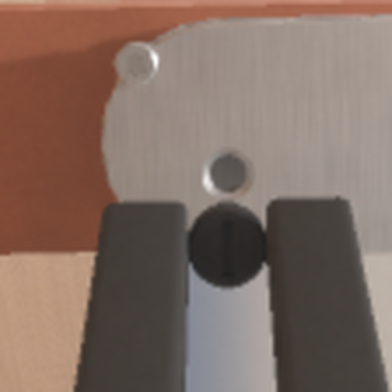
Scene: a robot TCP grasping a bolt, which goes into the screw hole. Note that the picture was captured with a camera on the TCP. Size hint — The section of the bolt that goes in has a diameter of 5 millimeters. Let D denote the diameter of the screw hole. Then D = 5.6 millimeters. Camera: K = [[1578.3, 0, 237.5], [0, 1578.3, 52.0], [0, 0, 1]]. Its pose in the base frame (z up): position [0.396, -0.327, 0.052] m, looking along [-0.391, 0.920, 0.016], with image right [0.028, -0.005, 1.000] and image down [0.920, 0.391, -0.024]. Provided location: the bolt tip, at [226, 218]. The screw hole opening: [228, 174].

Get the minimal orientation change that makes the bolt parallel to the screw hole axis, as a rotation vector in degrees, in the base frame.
[0, 0, 0]

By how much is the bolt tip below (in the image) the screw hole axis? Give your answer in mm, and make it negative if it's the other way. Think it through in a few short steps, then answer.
Leading end at [226, 218], screw hole at [228, 174]
Gap along the axis ≈ 24.3 mm
Pushed straight in, it lands at [225, 191]
Its miss has a component of 16.8 px down in the image
Scale that way ≈ 6.82 px/mm
Offset = 16.8 / 6.82 = 2.5 mm
Answer: 2.5

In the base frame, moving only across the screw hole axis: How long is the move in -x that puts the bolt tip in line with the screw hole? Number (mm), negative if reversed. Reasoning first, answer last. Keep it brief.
Move right ≈ 0.5 mm, along [0.02, 0.01, 1.00]
Move down in the image ≈ -2.5 mm, along [0.90, 0.45, -0.02]
x: 0.5 × 0.02 + -2.5 × 0.9 = -2.2 mm
Answer: 2.2

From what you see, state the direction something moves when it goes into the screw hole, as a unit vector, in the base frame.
[-0.45, 0.90, 0.00]

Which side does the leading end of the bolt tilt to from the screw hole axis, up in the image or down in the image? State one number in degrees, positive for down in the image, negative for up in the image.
0

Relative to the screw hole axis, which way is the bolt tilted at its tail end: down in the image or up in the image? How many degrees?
0°

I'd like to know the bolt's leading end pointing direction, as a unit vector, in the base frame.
[-0.44, 0.90, 0.01]

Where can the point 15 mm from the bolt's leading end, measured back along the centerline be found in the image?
[227, 238]

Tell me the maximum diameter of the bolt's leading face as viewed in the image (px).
37 px

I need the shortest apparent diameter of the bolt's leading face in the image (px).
36 px

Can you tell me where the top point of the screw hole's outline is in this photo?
[228, 155]

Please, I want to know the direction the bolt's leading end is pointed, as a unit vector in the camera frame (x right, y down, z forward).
[-0.01, -0.05, 1.00]

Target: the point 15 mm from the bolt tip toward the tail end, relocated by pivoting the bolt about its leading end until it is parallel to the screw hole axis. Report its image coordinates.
[228, 239]
